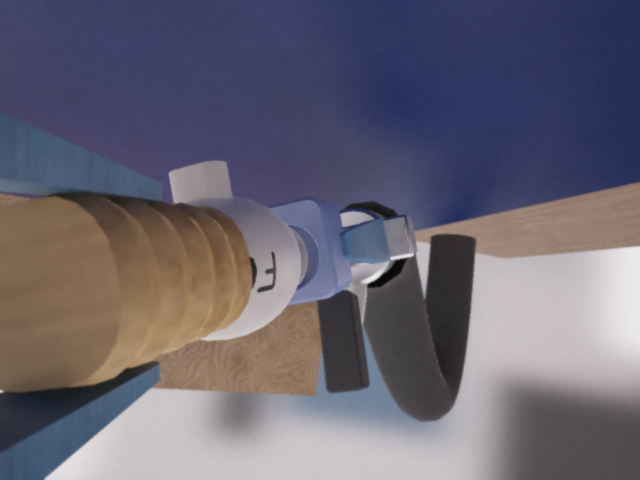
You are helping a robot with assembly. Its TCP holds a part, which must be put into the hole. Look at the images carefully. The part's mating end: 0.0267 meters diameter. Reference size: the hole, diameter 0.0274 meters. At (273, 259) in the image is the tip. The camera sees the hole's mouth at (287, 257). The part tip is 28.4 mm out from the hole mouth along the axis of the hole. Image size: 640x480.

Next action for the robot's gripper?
Shift the part 5 mm further from the camera. Then slide it straight in.
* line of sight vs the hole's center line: 20°
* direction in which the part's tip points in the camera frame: [0.27, -0.01, 0.96]
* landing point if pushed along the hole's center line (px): (298, 255)
